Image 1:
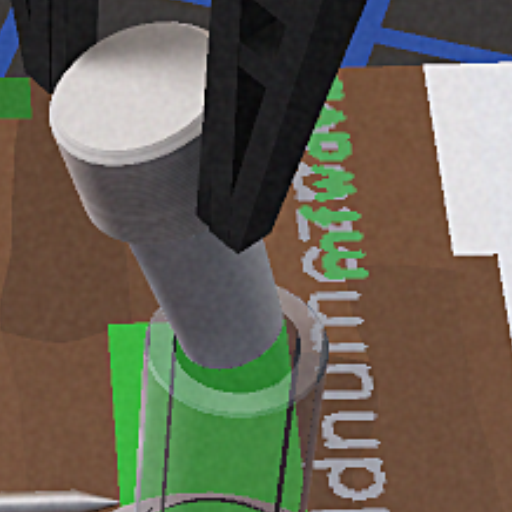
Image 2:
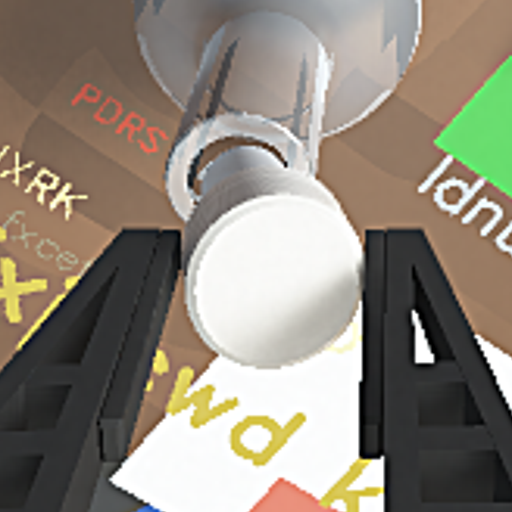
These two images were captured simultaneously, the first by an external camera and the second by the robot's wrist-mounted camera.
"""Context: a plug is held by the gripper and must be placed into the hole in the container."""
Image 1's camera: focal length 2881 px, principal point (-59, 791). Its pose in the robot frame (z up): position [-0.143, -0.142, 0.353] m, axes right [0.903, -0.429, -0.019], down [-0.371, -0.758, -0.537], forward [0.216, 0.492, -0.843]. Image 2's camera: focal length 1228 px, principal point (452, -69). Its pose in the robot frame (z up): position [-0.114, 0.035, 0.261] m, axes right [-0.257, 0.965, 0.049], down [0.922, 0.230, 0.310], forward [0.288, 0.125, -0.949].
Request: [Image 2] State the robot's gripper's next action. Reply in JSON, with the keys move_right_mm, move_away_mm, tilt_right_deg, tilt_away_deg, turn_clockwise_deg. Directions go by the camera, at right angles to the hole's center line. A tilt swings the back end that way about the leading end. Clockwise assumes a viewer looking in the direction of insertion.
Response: {"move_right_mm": -0.9, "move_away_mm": 0.3, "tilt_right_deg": -9, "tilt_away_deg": 16, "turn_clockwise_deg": 0}
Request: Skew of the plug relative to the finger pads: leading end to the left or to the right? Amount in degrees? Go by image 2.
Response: left, 12°
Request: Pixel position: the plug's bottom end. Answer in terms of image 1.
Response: (231, 327)
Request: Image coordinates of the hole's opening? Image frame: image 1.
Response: (236, 344)
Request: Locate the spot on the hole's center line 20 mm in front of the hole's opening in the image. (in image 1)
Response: (249, 215)
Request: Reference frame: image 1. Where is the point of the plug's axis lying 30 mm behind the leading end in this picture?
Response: (157, 135)
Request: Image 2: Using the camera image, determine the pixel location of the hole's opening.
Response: (239, 181)
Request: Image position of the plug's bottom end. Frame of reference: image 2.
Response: (245, 188)
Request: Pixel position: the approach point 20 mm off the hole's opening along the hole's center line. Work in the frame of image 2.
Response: (220, 265)
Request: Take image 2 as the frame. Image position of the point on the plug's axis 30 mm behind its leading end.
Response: (270, 263)
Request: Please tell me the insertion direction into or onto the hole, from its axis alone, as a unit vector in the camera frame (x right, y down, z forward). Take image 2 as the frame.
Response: [-0.05, -0.31, 0.95]
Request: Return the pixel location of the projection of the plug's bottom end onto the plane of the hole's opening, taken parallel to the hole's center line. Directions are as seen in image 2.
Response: (246, 180)
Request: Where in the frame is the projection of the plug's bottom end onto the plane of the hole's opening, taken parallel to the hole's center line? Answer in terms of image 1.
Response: (230, 339)
